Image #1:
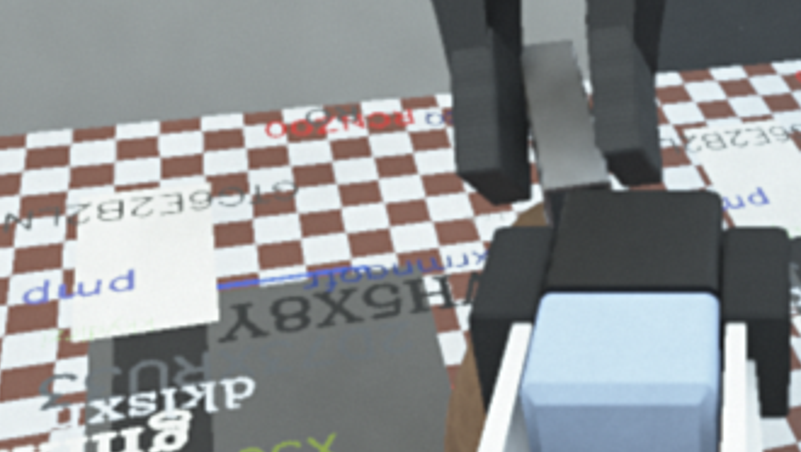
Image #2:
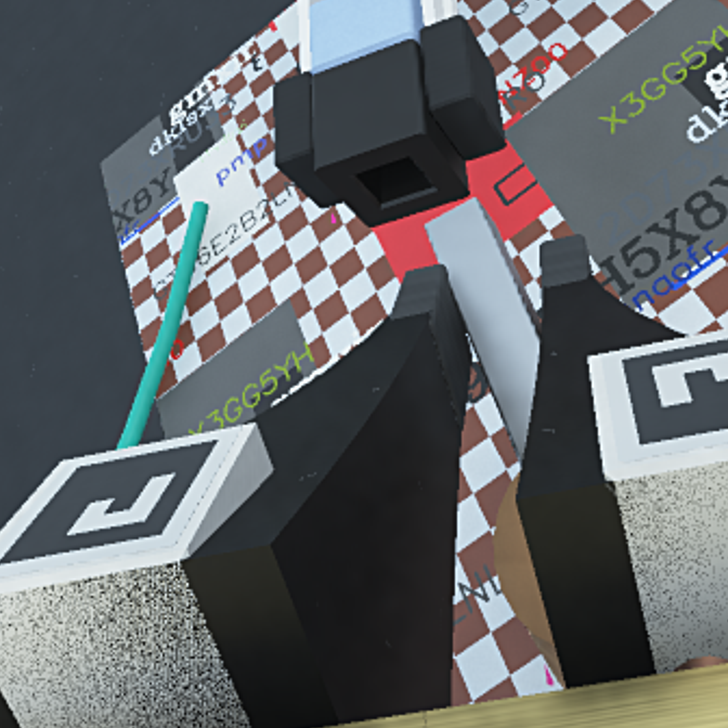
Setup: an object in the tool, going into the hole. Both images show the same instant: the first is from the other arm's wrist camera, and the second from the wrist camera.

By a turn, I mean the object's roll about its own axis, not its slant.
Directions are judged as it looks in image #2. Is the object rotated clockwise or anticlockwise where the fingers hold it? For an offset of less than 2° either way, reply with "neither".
anticlockwise
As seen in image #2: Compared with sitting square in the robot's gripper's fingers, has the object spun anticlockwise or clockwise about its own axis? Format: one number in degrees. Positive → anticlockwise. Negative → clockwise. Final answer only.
9
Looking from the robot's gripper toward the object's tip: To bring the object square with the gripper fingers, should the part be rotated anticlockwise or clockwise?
clockwise
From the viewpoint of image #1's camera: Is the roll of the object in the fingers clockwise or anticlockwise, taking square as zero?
clockwise
